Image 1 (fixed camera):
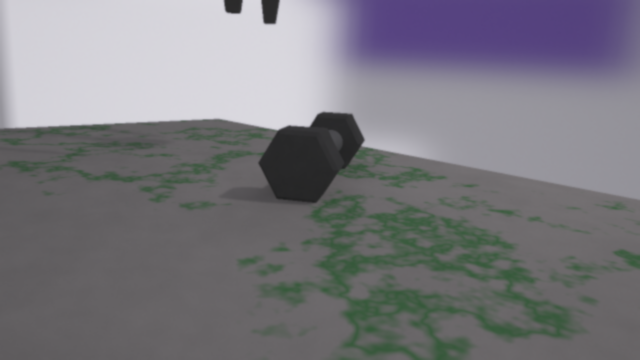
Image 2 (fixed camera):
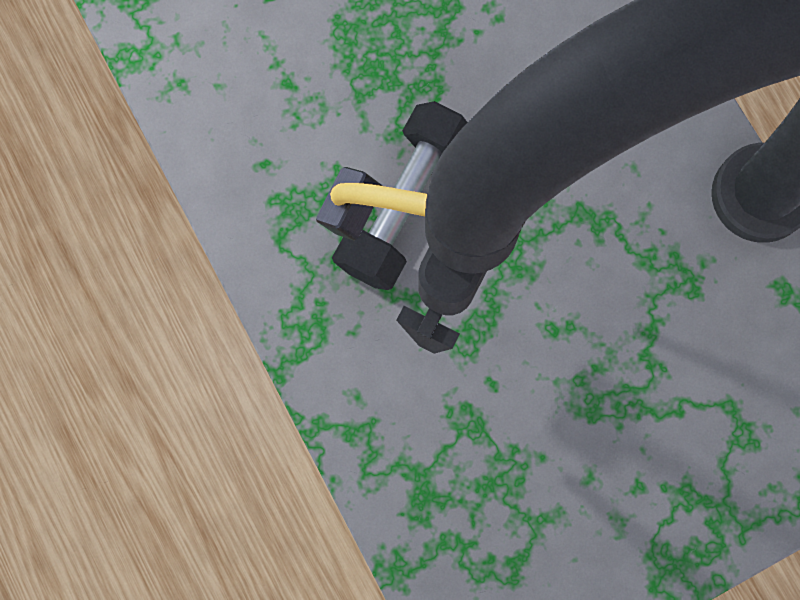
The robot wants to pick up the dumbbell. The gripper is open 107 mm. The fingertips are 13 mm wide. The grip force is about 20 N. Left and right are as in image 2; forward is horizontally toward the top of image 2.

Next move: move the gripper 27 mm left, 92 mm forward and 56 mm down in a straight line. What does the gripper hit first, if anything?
Nothing
